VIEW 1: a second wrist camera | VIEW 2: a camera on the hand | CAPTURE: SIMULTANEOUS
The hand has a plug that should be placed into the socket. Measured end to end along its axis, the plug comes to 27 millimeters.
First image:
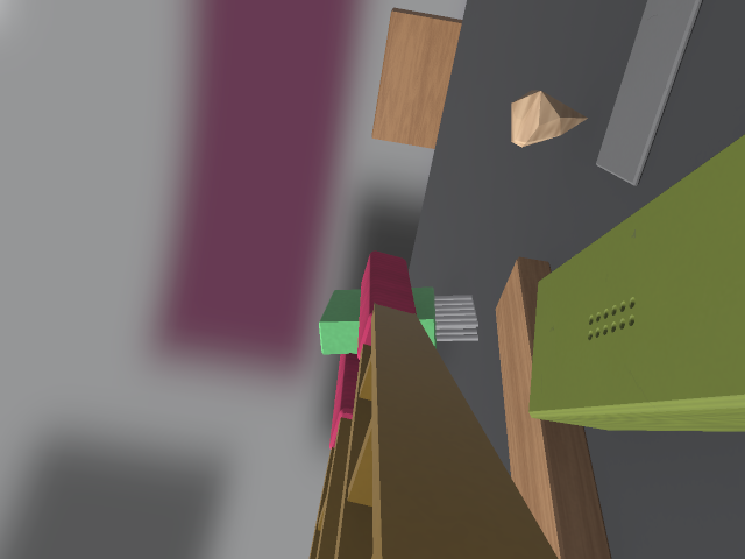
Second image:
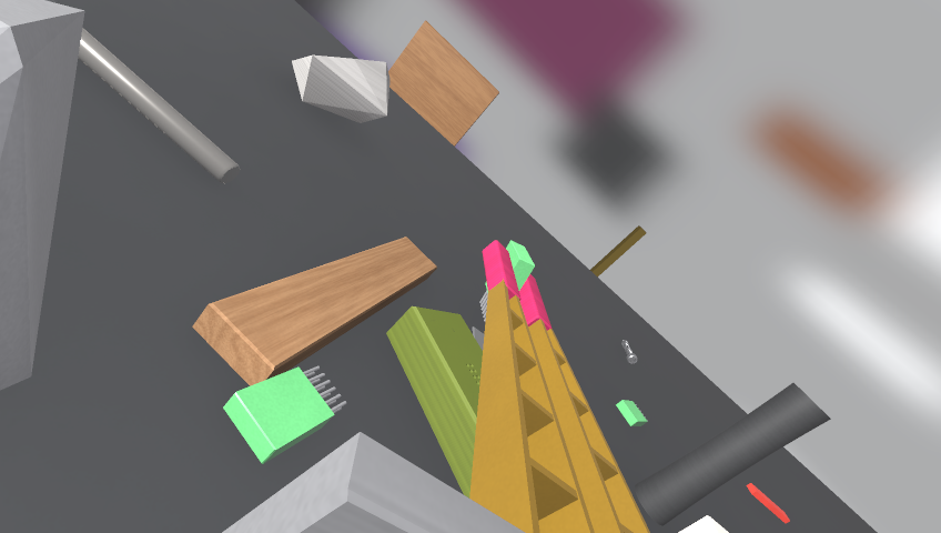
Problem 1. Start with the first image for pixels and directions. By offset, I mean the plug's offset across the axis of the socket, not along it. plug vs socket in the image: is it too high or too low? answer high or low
low

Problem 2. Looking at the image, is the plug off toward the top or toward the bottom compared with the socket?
It's off toward the bottom of the image.

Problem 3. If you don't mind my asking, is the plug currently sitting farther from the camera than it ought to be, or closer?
farther

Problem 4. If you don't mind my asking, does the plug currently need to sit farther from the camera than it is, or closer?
closer

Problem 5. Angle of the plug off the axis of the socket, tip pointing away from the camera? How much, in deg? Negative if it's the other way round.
-8

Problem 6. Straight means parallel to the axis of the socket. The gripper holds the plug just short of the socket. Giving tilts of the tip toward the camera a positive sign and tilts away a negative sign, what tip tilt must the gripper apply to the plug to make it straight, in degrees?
-8°

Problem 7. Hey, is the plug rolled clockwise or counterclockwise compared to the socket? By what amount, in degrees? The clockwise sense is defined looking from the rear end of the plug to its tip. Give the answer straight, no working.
34° clockwise

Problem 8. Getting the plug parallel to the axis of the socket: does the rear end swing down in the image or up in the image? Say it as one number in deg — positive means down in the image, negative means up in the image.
-11

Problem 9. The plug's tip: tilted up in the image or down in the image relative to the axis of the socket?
up
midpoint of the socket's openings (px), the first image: [609, 320]
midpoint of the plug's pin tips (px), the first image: [474, 316]
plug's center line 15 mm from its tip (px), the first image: [392, 318]
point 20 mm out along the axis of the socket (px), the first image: [478, 298]
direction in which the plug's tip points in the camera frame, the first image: [0.99, -0.03, -0.11]
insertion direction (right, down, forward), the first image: [0.99, 0.16, 0.02]
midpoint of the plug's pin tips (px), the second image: [485, 312]
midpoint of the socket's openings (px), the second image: [478, 379]
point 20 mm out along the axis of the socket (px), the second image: [516, 345]
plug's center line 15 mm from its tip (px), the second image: [505, 280]
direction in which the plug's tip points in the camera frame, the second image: [-0.47, 0.82, 0.34]
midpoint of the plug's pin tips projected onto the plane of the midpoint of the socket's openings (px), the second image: [457, 340]
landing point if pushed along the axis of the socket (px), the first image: [562, 330]

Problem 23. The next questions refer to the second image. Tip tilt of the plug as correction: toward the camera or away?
As correction, the tip should be tilted 4° toward the camera.

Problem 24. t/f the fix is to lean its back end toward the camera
false
